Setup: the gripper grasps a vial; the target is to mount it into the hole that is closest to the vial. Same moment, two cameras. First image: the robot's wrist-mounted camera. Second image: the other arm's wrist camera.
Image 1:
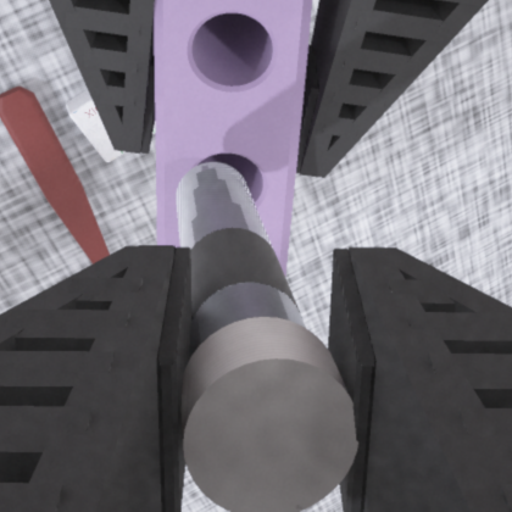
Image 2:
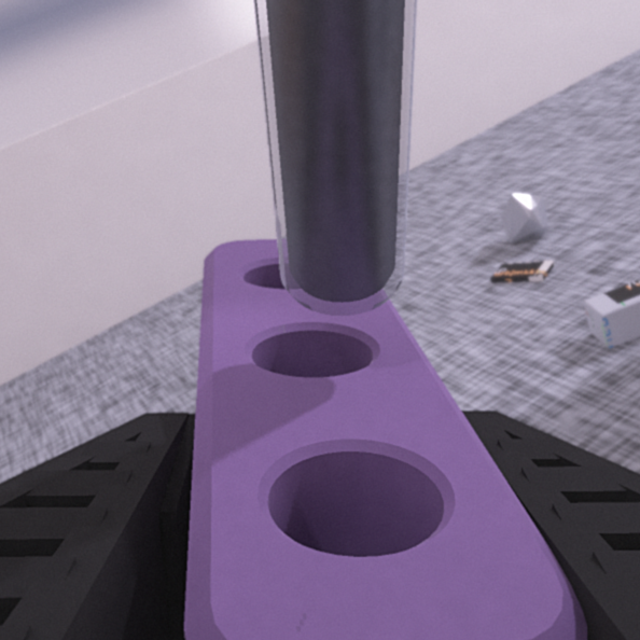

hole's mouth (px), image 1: (226, 186)
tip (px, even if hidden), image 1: (212, 195)
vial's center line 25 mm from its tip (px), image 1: (227, 258)
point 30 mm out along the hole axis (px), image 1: (221, 328)
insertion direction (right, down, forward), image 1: [-0.01, -0.53, 0.85]
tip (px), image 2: (342, 279)
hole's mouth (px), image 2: (312, 347)
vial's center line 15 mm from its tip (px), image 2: (338, 110)
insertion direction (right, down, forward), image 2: [-0.01, 0.93, 0.38]
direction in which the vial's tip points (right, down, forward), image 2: [0.04, 0.74, 0.67]
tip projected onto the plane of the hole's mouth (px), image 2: (340, 363)
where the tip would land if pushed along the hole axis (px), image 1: (214, 165)

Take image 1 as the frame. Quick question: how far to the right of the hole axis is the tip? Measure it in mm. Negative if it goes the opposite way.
-2.1

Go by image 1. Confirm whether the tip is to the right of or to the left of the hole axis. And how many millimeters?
2.1 mm left

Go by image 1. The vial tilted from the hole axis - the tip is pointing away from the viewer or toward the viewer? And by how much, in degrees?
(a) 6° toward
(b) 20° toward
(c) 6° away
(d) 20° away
d

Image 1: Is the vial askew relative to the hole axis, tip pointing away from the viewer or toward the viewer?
away

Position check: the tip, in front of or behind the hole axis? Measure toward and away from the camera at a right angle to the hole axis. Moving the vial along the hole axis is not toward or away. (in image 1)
in front

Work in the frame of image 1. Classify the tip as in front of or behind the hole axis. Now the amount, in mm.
3.7 mm in front

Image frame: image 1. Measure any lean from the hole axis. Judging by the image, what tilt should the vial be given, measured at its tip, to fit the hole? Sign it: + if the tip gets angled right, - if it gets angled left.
5°

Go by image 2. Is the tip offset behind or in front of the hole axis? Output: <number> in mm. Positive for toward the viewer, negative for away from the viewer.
3.3

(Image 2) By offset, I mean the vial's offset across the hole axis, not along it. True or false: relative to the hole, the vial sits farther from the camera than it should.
False
